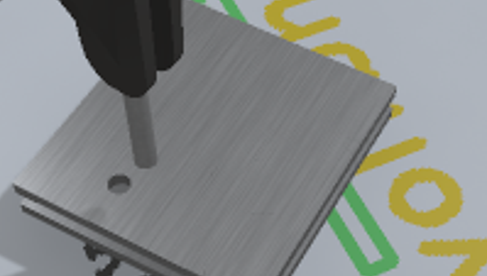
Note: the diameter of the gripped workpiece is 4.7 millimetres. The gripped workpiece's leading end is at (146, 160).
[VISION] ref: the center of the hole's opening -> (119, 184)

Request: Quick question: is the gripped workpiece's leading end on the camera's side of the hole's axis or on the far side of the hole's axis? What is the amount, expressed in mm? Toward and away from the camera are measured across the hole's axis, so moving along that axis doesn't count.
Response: camera's side, 3.1 mm
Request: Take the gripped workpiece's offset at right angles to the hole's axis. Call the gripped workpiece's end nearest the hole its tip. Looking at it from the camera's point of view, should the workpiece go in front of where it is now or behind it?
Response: behind
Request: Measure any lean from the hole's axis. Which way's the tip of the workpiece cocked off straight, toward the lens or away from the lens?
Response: Toward
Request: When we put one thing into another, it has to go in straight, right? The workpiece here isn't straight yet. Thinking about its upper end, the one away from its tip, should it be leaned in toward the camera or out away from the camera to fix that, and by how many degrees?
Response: In toward the camera, 9.4 degrees.
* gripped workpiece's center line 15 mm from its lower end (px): (136, 102)
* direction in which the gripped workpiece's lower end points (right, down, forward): [0.01, 0.62, 0.78]
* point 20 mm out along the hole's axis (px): (106, 123)
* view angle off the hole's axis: 36.3°
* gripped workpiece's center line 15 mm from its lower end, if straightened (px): (138, 111)
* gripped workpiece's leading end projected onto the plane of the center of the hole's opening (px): (150, 191)
